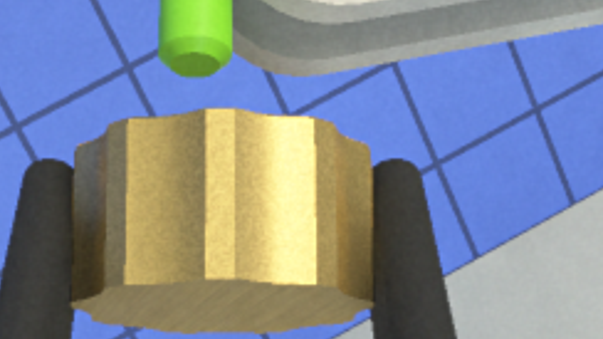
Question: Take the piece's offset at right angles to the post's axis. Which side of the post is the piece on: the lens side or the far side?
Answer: the lens side
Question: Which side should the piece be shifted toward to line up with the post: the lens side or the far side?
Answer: the far side
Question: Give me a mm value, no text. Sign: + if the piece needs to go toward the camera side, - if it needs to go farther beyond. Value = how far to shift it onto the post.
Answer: -1.7
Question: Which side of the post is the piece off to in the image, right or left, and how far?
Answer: Right, 2.9 mm
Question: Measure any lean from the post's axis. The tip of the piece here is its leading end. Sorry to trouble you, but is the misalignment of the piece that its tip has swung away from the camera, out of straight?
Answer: No
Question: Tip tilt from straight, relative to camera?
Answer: 10° toward the camera.
